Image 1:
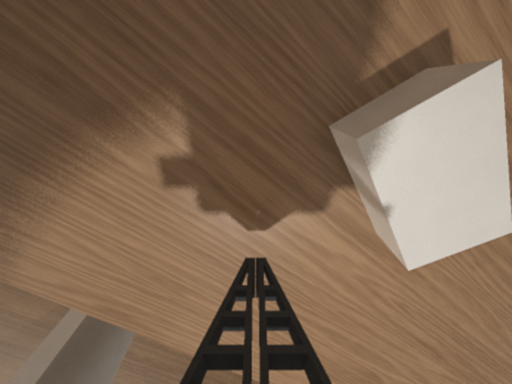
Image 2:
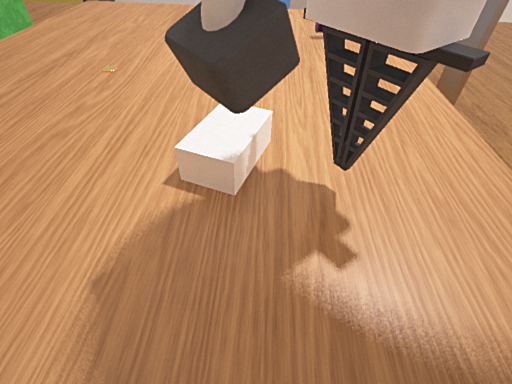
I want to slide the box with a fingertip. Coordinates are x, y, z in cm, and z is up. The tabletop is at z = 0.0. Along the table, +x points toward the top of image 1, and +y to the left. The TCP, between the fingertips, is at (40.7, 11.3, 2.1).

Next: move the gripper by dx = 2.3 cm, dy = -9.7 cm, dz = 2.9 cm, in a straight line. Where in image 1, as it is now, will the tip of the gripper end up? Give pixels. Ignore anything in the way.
(500, 274)

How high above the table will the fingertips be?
5.1 cm

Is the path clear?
Yes

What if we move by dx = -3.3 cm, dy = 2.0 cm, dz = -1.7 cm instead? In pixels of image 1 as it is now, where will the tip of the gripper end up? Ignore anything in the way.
(228, 277)

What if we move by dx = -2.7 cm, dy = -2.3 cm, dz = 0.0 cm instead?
(291, 291)

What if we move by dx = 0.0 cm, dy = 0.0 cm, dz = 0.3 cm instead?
(255, 265)

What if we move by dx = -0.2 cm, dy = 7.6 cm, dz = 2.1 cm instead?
(99, 295)

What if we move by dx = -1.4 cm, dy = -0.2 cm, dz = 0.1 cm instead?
(258, 280)

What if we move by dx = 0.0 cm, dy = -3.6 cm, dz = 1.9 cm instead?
(328, 289)
